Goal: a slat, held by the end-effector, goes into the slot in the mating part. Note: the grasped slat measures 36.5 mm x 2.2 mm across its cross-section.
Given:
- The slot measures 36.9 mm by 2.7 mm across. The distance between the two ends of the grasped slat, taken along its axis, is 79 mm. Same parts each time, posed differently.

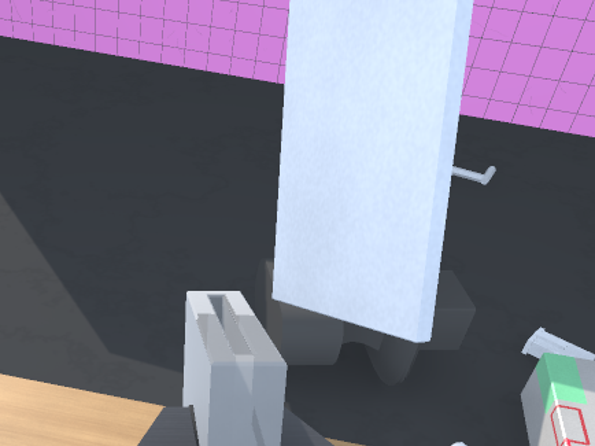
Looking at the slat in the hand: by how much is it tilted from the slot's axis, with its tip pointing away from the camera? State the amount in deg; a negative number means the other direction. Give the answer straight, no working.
-4

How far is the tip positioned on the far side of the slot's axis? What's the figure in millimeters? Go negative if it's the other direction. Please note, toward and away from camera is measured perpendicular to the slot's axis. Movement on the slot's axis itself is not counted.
-8

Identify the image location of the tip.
(339, 317)

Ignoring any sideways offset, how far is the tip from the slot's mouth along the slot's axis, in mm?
4 mm

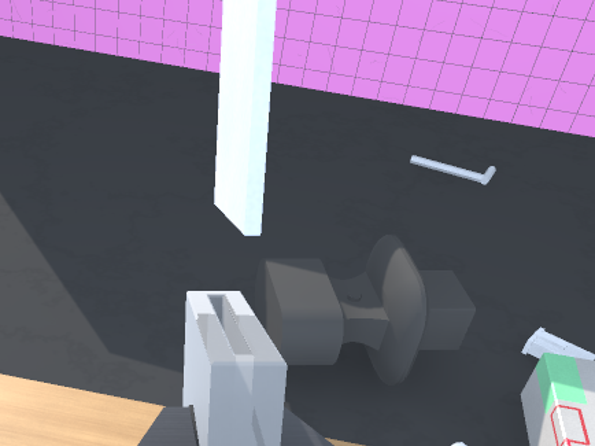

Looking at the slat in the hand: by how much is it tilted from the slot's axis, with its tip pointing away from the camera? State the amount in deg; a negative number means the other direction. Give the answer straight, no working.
0

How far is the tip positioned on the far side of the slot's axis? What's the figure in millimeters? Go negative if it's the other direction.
0

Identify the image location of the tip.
(234, 218)

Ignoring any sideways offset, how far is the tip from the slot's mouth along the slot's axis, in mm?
17 mm

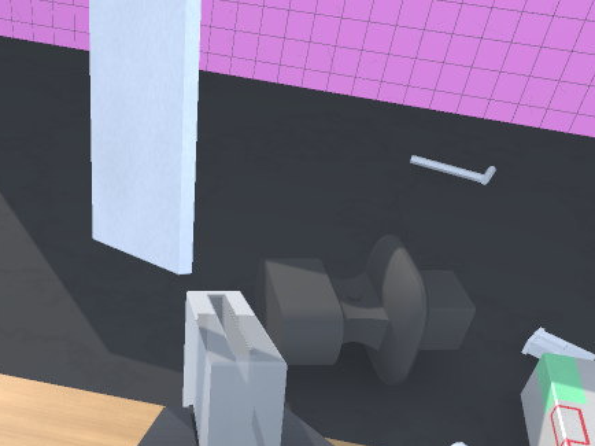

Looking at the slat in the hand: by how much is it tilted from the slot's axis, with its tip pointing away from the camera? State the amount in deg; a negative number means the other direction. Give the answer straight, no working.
0

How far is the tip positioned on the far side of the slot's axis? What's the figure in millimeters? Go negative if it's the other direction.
7

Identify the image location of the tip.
(136, 254)

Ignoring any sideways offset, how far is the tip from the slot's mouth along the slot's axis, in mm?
10 mm

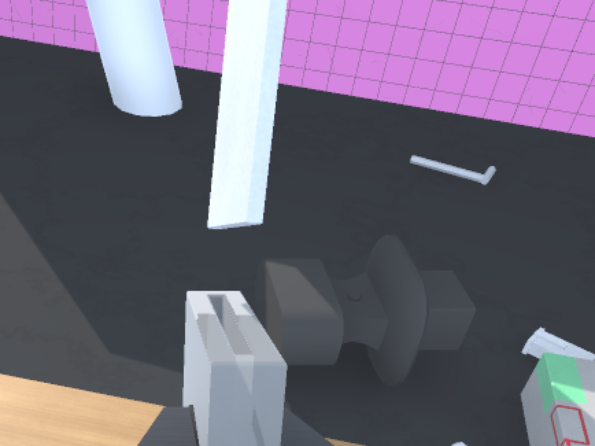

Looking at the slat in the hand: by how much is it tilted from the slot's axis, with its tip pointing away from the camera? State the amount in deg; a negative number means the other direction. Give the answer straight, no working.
-10

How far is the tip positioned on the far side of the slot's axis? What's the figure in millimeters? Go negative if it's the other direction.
3

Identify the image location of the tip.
(230, 226)

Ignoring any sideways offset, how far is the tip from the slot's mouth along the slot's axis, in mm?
15 mm

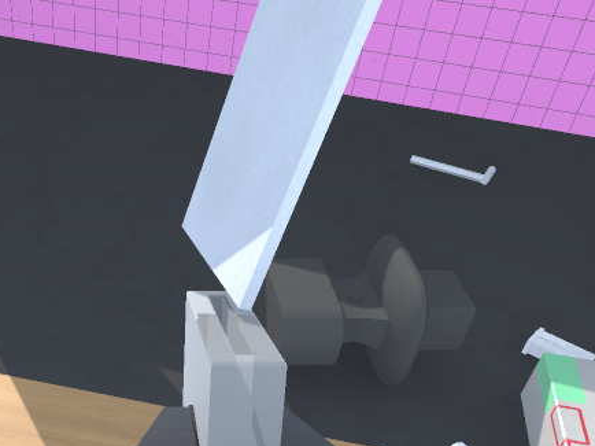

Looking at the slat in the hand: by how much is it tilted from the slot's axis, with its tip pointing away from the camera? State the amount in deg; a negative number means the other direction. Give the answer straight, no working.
8

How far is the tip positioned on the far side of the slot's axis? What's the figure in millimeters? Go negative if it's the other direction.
18

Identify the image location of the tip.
(212, 264)

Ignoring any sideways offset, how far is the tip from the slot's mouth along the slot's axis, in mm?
6 mm

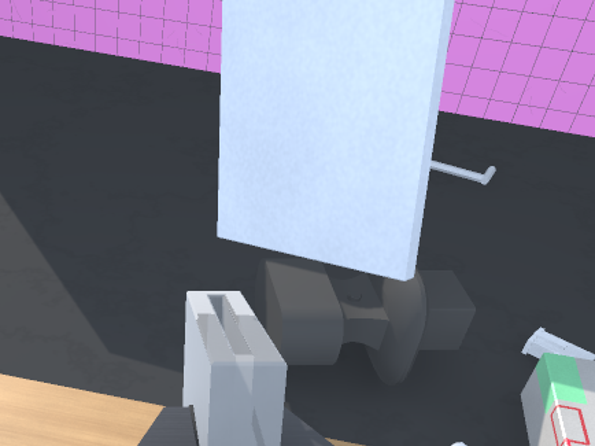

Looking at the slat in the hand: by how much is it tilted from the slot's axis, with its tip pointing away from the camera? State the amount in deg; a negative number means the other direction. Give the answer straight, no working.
5

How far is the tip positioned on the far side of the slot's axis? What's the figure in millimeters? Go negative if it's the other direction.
-1

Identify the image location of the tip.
(305, 255)

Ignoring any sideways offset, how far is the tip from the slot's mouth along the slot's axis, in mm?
11 mm

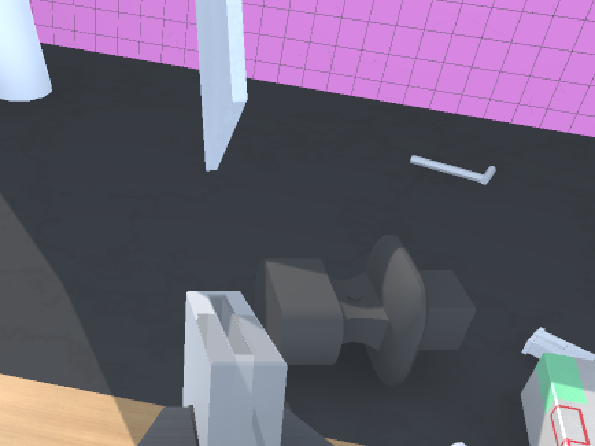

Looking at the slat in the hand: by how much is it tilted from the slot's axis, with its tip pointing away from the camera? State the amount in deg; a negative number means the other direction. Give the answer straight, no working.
-19

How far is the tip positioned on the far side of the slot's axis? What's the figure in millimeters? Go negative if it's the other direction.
15

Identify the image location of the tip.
(223, 140)

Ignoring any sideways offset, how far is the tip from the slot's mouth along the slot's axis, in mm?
28 mm
